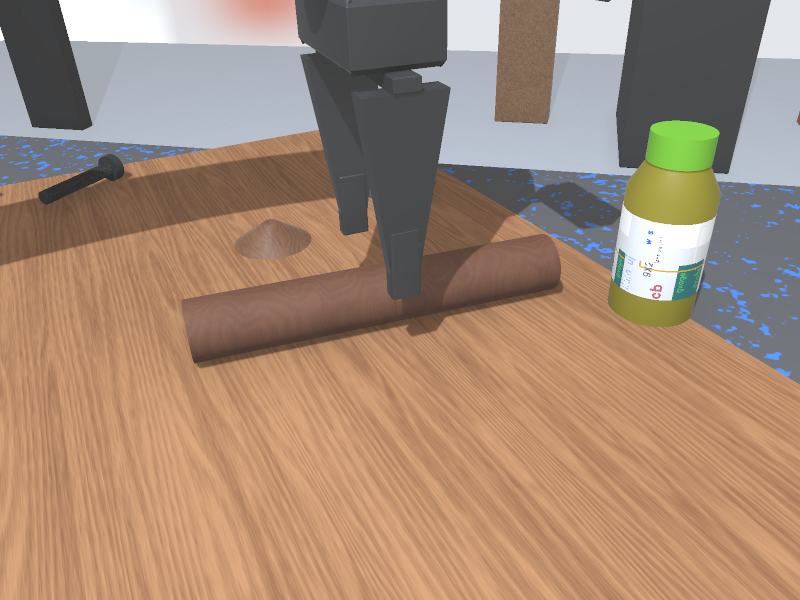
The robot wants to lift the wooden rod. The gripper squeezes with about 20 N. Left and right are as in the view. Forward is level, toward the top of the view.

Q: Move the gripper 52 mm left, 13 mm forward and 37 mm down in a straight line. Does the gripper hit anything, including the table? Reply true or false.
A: true
